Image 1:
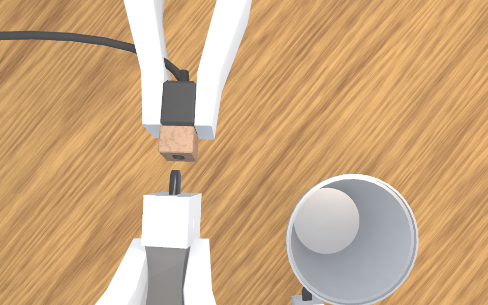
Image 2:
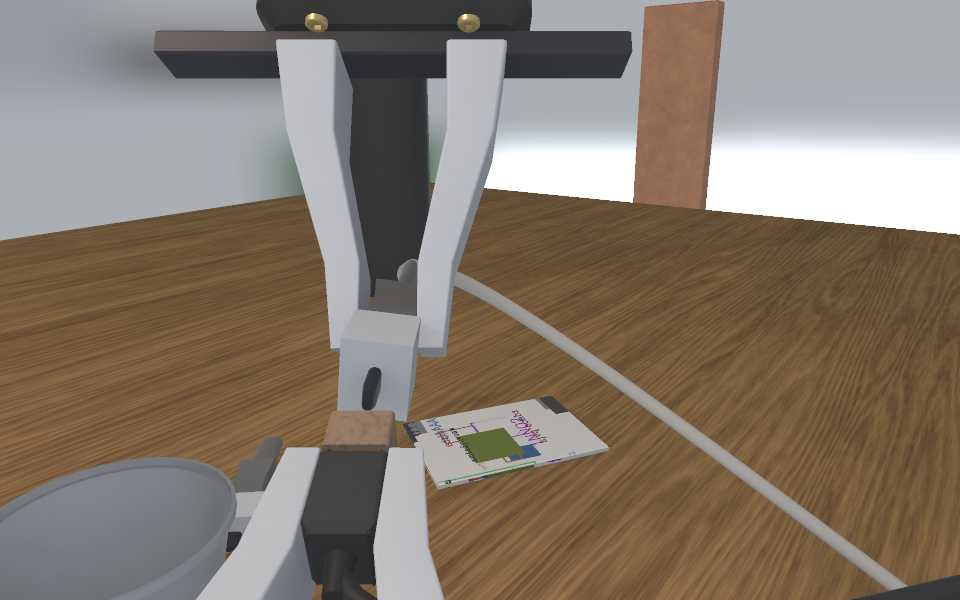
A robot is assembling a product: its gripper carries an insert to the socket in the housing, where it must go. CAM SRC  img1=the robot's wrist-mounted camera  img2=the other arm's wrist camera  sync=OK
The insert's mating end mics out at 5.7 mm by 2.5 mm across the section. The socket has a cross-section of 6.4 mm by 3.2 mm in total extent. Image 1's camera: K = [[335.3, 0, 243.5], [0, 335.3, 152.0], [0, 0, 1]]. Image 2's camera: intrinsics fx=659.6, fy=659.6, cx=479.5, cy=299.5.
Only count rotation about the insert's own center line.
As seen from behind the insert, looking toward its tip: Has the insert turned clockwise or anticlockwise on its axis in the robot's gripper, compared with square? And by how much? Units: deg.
Anticlockwise, 6.9°
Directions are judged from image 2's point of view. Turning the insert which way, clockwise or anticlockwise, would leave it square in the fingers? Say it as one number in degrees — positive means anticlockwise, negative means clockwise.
6.9
